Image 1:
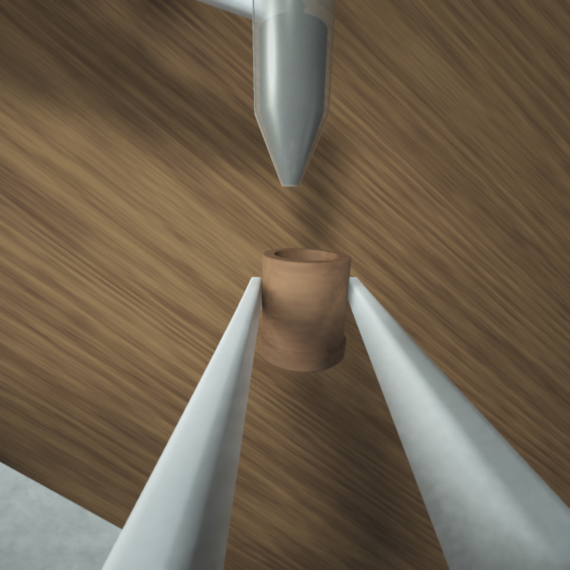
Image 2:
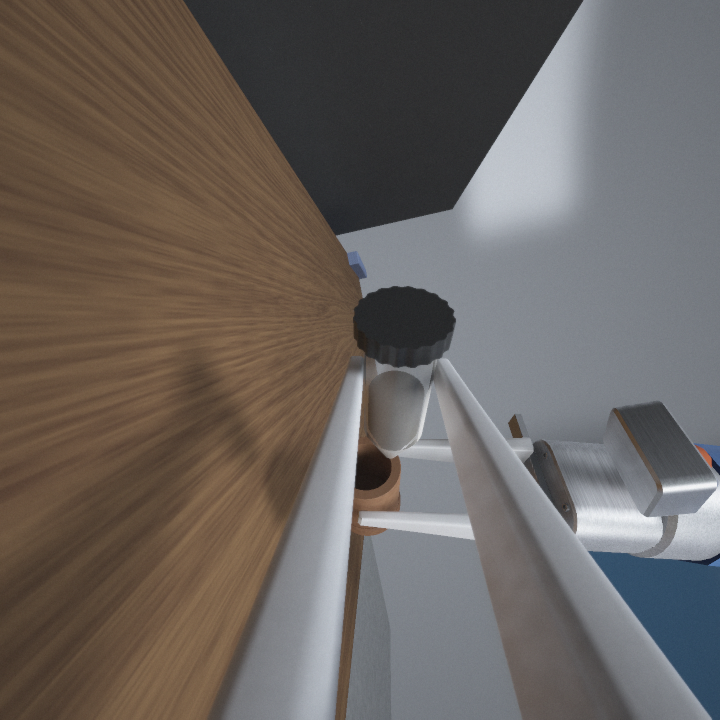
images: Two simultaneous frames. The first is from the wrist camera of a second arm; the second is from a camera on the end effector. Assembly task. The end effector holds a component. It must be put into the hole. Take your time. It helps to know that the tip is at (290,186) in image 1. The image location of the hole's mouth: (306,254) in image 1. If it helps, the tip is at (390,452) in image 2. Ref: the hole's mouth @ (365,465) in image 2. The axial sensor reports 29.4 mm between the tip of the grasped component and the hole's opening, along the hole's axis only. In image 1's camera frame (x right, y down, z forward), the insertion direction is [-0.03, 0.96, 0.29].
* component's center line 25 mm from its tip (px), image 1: (291,115)
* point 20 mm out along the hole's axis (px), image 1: (308,211)
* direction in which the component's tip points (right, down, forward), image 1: [-0.01, 0.95, 0.31]
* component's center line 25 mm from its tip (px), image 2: (393,424)
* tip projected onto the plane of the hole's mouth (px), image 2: (389,479)
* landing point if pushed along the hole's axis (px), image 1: (288,259)

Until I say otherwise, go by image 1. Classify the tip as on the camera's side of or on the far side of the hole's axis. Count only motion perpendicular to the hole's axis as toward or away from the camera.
camera's side

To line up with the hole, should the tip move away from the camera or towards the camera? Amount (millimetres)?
14.0 mm away

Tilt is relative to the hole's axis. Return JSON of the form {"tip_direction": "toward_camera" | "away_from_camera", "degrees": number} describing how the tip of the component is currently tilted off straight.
{"tip_direction": "away_from_camera", "degrees": 1.8}

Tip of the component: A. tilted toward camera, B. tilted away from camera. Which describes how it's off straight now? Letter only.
B

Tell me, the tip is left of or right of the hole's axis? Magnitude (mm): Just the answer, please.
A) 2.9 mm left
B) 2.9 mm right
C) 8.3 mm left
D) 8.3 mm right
C

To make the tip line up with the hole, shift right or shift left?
right

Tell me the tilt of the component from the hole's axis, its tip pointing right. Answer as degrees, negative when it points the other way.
1.0

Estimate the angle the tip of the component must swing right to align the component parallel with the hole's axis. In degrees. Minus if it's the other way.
-1.0

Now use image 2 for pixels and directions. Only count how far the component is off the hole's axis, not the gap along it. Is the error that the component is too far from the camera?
No

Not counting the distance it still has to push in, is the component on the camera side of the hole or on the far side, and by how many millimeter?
On the camera side, 8.8 mm.
